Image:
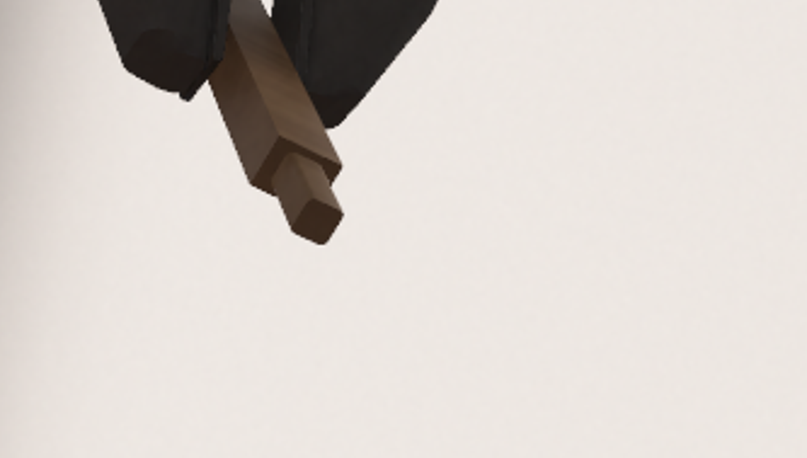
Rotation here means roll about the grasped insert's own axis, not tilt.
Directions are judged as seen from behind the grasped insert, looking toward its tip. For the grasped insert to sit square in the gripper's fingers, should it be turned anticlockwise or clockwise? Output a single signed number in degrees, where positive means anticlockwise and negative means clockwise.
-9
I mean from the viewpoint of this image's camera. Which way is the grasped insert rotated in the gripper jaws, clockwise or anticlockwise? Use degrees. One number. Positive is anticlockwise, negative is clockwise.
-9
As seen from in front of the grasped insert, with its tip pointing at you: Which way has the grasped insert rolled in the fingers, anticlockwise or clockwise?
Clockwise
